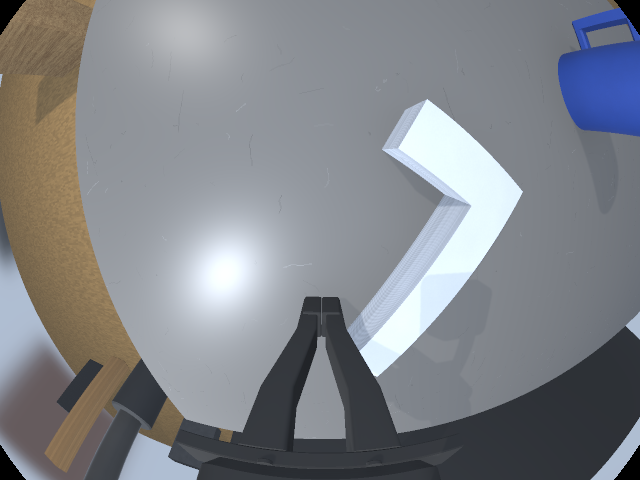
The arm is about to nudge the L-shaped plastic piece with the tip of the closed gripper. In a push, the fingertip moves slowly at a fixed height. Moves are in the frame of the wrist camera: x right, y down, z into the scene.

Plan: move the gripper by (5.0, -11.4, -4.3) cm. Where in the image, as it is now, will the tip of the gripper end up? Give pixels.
(418, 107)

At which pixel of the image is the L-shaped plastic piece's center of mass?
(431, 250)

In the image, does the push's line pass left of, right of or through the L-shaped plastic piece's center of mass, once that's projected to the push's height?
Left of it

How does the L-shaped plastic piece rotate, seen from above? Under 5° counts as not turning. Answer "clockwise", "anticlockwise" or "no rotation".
clockwise
